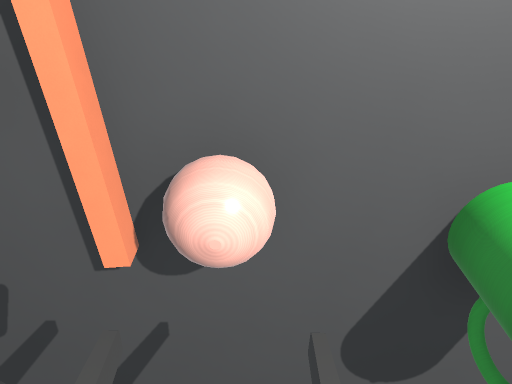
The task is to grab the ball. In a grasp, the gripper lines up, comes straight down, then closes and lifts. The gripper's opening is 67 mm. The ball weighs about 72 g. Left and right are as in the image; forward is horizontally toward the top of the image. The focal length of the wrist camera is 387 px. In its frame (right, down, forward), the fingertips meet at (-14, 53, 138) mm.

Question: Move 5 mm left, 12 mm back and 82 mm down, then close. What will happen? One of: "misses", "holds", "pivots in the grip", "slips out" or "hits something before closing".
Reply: holds
